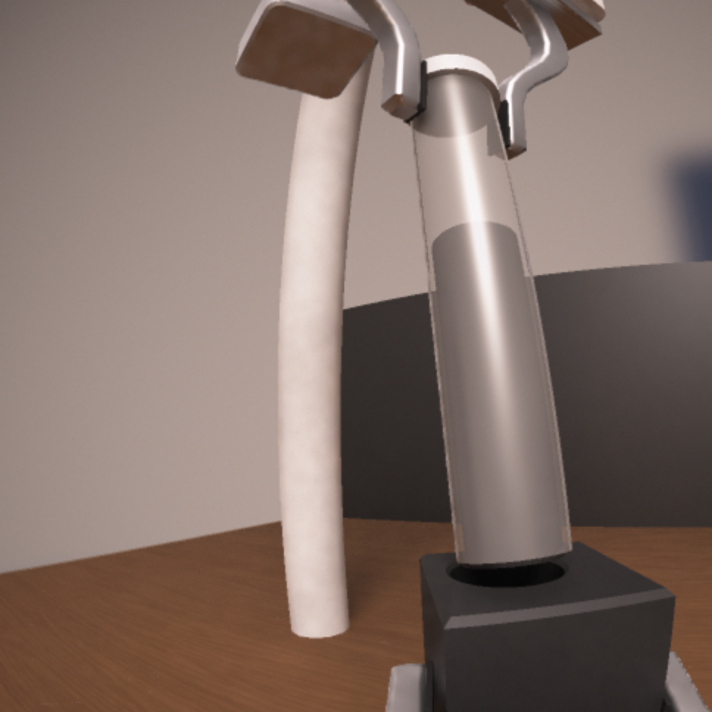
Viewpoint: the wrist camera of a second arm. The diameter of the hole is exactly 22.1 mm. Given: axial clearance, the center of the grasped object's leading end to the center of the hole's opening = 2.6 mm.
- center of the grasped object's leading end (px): [514, 560]
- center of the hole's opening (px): [507, 568]
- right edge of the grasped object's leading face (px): [566, 554]
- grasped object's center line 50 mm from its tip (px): [483, 304]
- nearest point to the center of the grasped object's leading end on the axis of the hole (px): [507, 555]
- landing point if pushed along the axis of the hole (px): [515, 573]
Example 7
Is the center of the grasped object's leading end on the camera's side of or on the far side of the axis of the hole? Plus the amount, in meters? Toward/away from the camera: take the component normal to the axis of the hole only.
camera's side, 0.0038 m
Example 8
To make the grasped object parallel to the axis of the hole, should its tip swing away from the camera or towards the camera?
away
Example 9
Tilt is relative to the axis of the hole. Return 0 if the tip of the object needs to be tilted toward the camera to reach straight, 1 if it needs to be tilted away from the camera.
1
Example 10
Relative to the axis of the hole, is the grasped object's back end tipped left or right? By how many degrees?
left, 5.1°
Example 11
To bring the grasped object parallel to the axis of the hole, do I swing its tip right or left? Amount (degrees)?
left, 5.1°
